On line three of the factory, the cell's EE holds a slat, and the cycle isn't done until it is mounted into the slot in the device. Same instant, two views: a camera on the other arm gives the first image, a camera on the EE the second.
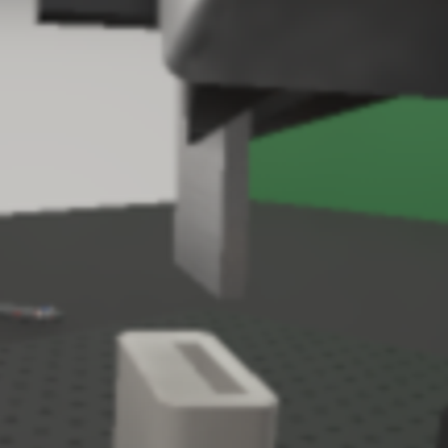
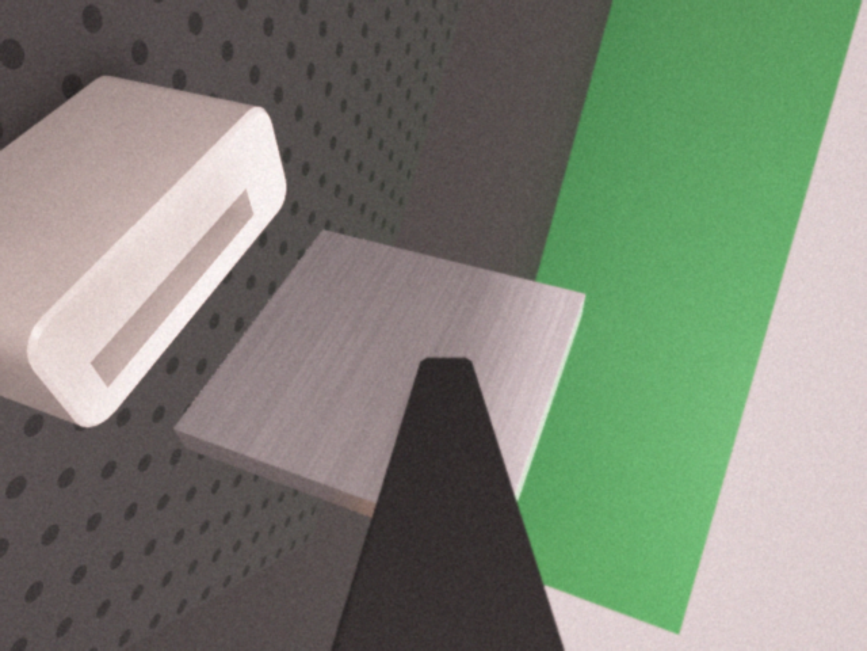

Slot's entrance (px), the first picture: [207, 365]
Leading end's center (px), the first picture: [206, 278]
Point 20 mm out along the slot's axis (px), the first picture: [210, 297]
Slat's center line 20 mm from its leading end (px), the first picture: [208, 205]
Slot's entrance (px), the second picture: [183, 278]
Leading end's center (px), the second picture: [260, 327]
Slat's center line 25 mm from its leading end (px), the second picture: [370, 360]
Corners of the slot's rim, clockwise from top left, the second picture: [246, 187], [254, 214], [107, 388], [89, 362]
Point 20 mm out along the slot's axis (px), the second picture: [259, 301]
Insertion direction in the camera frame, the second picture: [-0.93, -0.26, 0.25]
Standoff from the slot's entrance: 26.7 mm
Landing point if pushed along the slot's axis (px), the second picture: [153, 294]
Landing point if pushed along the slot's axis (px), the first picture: [201, 374]
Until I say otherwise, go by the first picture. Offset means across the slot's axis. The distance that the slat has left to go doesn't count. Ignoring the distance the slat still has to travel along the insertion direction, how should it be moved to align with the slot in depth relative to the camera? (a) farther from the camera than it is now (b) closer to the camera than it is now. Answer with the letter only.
a
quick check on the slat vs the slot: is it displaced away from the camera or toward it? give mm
toward the camera, 9.6 mm
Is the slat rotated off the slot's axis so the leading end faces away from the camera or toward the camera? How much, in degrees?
Away, 1 deg
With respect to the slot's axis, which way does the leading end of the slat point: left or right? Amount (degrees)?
Right, 1 deg
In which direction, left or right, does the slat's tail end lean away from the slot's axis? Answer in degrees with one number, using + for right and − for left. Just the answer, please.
-1
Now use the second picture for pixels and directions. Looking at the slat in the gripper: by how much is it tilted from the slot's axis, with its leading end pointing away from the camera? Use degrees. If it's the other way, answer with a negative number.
1
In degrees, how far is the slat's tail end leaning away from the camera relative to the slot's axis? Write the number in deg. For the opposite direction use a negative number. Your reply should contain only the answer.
-1
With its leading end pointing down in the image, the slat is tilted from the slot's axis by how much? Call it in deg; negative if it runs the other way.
0
